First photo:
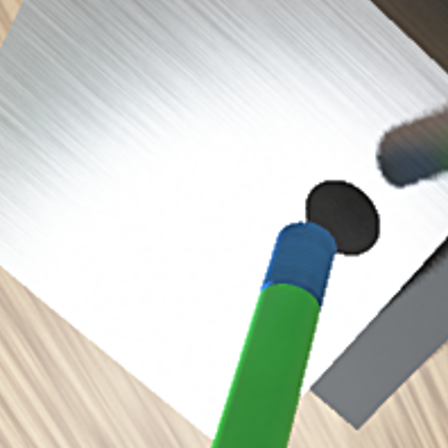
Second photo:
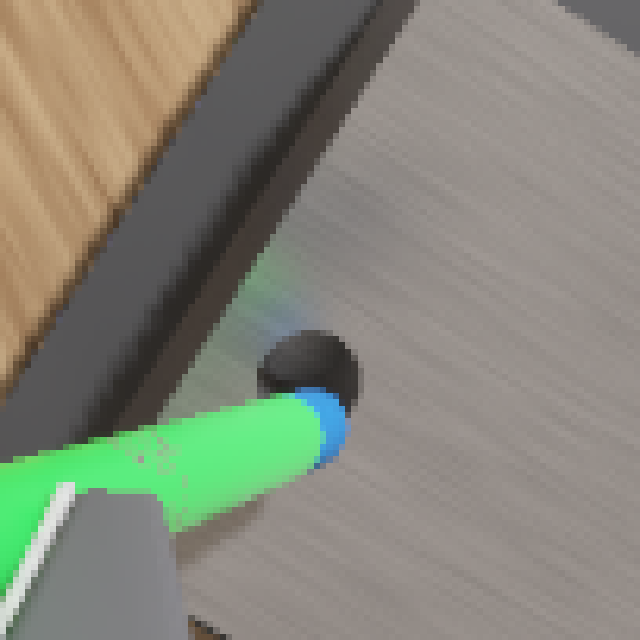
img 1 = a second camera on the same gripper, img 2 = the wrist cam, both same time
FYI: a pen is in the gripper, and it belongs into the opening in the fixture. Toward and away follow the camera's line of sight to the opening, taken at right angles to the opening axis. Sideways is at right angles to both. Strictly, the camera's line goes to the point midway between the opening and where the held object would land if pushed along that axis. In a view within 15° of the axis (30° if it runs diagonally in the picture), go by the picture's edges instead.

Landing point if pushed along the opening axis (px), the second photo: (307,399)
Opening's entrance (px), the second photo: (308,383)
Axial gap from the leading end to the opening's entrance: 11.7 mm
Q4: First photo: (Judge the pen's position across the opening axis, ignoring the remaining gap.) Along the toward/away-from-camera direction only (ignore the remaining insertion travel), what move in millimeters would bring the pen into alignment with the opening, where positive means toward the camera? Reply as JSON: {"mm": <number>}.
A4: {"mm": -1.5}
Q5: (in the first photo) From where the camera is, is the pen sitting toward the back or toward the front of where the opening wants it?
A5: front
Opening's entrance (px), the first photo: (342,218)
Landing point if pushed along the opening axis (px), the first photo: (343,207)
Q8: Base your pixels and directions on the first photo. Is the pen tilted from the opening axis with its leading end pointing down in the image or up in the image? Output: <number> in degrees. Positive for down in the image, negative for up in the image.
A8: -19
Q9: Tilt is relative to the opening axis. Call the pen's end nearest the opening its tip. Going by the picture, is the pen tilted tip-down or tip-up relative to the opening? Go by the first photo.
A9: tip-up
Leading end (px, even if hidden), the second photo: (312,427)
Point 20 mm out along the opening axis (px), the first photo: (278,279)
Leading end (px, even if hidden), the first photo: (307,240)
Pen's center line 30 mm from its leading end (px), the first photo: (262,402)
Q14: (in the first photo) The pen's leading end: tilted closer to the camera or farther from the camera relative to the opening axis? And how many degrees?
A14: 0°
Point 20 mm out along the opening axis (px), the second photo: (317,432)
